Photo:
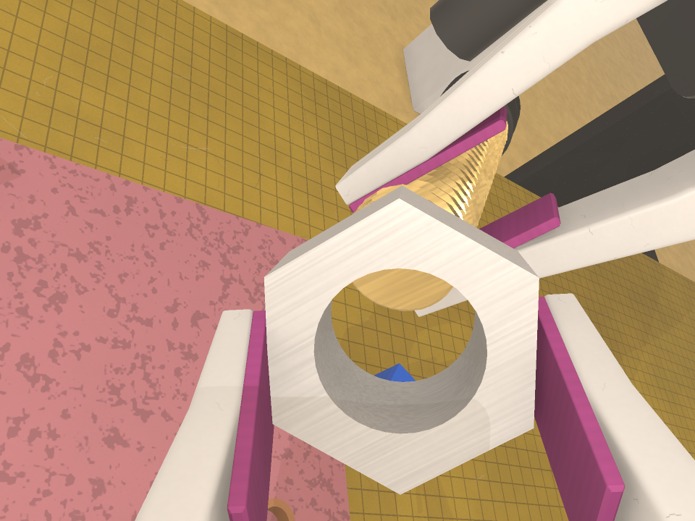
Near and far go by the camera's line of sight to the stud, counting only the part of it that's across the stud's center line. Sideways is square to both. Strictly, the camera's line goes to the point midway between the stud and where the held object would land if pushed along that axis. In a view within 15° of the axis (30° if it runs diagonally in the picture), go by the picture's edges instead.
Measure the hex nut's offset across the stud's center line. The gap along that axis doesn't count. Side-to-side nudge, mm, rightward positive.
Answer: -5 mm

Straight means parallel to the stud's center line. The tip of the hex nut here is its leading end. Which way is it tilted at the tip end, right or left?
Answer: left

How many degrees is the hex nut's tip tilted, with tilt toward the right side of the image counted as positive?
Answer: -5°

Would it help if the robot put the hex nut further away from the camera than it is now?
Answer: No

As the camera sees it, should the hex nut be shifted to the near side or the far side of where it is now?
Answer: the near side

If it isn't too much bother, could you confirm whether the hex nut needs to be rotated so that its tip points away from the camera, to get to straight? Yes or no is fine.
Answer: No

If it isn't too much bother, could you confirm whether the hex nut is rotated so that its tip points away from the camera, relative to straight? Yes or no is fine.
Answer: Yes

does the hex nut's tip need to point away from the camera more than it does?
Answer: no
